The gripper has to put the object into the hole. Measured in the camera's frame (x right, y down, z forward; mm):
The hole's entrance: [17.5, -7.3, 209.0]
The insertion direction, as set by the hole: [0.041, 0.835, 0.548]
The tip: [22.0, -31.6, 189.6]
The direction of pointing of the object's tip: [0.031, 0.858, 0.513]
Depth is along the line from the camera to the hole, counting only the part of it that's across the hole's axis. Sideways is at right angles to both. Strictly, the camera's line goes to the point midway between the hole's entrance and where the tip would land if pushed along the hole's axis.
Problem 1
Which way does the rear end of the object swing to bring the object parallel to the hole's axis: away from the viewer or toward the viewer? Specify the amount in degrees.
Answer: Toward, 2.5°
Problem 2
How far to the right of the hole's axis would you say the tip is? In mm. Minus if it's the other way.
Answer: 6
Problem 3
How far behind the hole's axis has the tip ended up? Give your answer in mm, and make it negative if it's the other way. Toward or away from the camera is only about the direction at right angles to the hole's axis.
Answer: -2
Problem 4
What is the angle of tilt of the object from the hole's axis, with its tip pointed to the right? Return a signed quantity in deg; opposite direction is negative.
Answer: -0.4
